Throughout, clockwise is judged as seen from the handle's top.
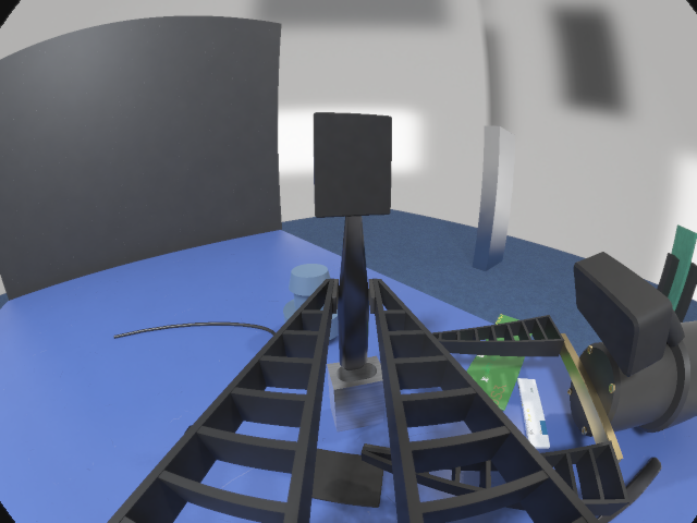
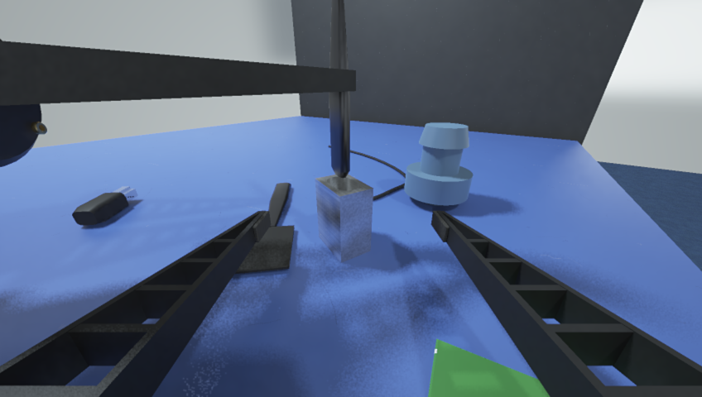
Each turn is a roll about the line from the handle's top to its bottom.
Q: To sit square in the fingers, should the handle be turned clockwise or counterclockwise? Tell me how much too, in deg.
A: clockwise, 14 degrees
